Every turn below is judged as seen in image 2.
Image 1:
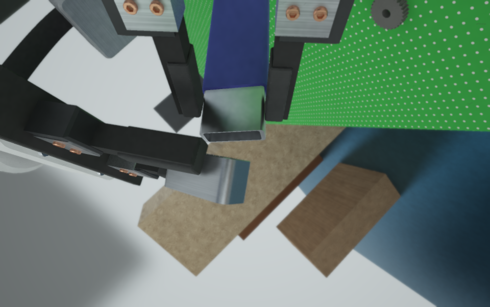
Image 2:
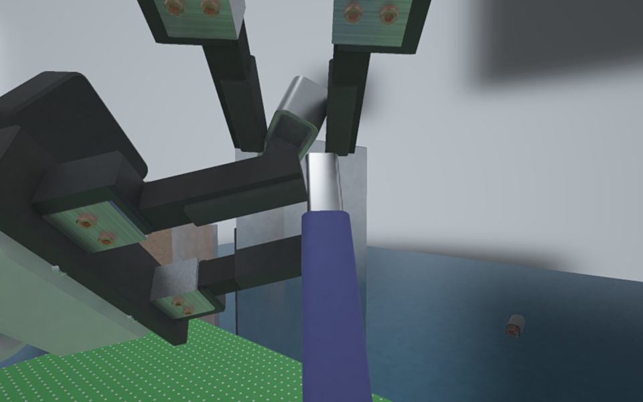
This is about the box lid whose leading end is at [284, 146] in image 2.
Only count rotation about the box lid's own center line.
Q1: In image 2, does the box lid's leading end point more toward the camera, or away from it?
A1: Toward
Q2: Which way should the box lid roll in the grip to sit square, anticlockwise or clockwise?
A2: Anticlockwise
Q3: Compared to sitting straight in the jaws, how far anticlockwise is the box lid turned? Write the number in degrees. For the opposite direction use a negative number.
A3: -21
